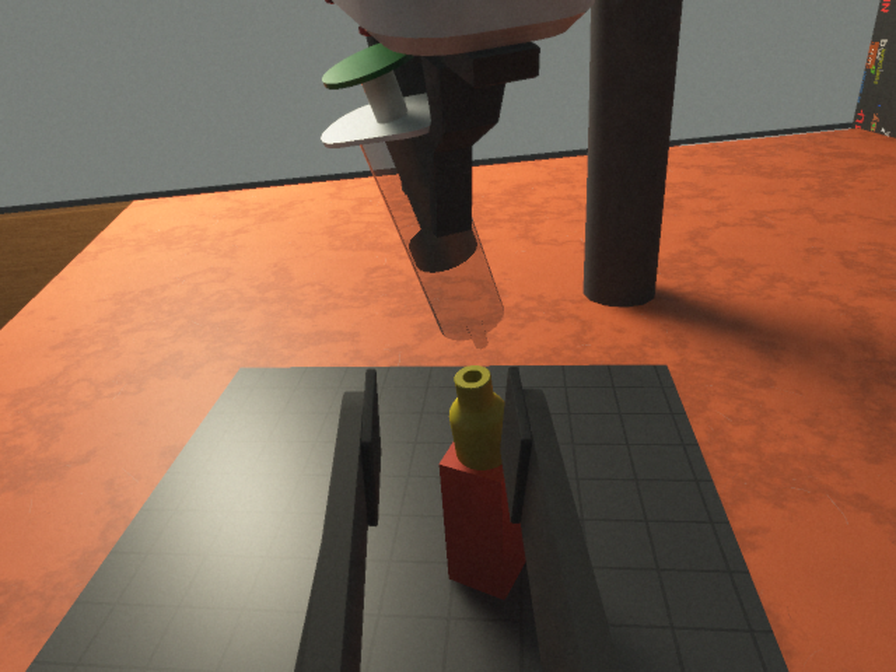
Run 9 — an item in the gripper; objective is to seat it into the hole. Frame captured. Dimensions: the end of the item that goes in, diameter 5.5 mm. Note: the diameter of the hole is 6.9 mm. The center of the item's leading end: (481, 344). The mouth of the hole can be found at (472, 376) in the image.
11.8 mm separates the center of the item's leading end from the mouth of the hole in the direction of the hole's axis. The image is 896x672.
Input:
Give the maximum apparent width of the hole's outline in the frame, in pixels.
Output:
20

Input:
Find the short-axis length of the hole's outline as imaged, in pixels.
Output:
13

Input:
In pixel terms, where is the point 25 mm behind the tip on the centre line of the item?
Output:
(458, 285)

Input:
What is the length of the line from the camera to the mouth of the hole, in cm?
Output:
22.8 cm

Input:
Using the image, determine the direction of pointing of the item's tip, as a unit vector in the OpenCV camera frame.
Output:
[0.33, 0.74, 0.59]

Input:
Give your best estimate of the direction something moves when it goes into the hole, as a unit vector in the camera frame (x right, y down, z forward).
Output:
[0.16, 0.78, 0.60]

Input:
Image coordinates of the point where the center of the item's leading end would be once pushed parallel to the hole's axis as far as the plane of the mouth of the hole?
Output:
(485, 371)

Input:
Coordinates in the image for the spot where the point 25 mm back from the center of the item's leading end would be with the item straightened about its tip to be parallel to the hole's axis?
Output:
(473, 281)

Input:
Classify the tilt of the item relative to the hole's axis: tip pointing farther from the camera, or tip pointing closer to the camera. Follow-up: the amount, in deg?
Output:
1° farther

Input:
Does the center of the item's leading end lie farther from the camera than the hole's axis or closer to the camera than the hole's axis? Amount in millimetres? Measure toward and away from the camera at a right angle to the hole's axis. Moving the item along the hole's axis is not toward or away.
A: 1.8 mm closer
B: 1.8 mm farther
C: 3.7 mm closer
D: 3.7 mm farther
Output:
B

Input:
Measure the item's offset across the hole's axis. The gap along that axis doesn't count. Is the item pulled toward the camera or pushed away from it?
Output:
pushed

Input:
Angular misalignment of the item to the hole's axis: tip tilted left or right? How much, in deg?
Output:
11° right
